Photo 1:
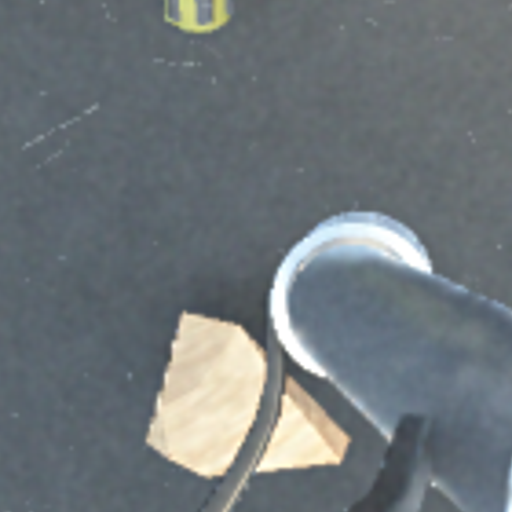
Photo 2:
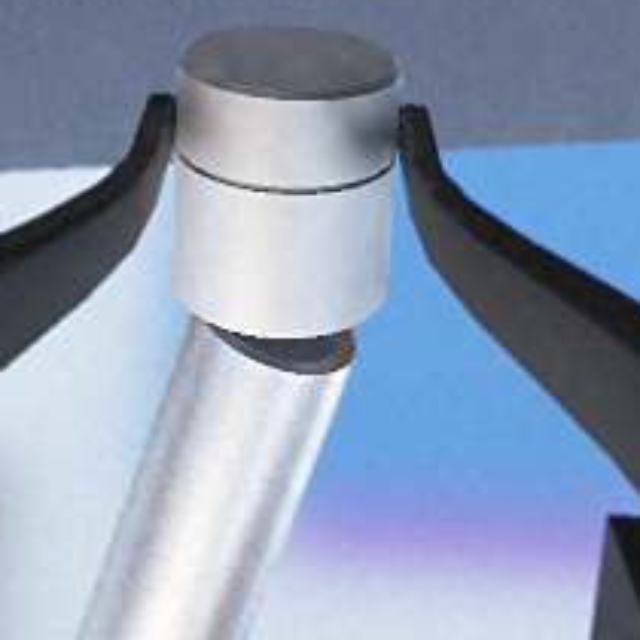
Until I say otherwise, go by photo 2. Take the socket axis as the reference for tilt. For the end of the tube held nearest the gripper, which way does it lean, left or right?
left

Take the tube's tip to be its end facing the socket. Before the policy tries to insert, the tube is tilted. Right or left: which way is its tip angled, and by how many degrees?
Right, 16 degrees
